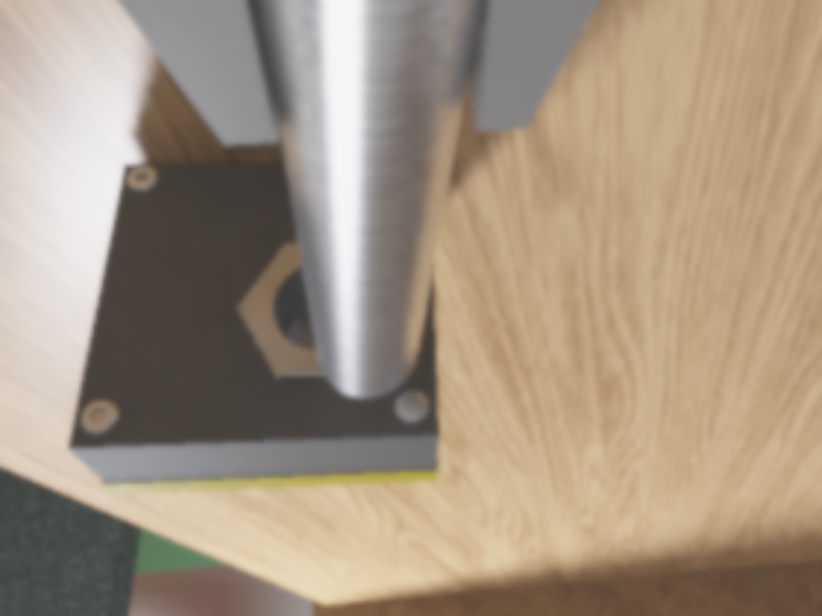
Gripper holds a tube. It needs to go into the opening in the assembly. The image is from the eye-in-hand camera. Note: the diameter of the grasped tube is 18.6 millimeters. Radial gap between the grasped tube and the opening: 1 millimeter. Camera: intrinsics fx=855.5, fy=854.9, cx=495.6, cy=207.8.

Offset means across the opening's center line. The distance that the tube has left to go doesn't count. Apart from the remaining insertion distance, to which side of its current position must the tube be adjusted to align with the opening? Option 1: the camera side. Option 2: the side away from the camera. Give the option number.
2

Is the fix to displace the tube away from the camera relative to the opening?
Yes

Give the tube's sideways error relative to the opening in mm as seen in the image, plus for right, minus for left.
+7 mm

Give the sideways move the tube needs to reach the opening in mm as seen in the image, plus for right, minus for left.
-7 mm

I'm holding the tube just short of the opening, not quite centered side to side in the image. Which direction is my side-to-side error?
Rightward.

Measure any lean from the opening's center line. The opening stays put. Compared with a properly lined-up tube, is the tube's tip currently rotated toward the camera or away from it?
The tip is rotated 5° away from the camera.
